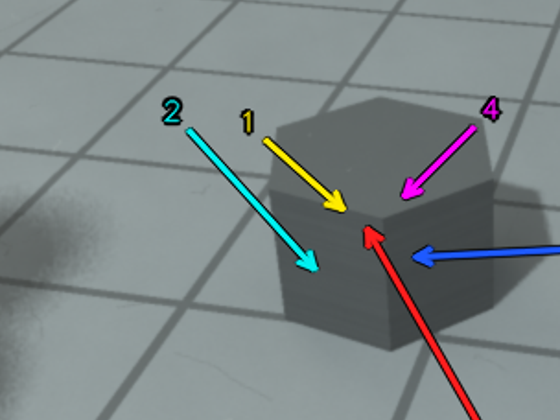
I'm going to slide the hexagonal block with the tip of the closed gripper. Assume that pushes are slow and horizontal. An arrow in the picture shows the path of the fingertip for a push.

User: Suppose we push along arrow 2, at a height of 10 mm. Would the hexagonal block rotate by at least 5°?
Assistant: Yes.
